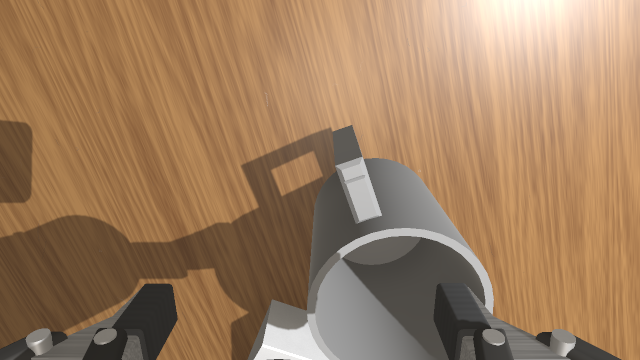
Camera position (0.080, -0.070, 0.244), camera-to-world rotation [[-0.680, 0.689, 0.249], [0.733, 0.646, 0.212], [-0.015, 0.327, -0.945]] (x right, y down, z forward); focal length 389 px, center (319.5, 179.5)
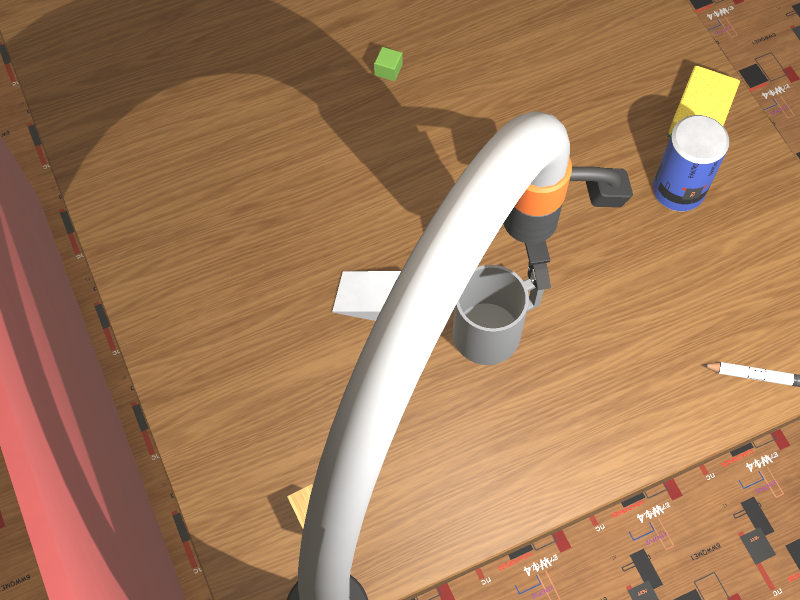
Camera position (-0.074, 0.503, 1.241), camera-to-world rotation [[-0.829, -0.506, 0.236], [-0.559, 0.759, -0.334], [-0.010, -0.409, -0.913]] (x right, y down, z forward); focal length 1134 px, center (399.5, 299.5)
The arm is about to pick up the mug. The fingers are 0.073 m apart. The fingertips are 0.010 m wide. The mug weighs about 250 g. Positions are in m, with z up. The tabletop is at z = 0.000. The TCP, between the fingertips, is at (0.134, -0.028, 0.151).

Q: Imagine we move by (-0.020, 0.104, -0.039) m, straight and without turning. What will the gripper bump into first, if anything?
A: Nothing

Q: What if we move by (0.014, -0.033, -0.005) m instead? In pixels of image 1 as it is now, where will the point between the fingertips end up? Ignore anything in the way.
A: (186, 254)

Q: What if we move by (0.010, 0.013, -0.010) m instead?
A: (314, 324)
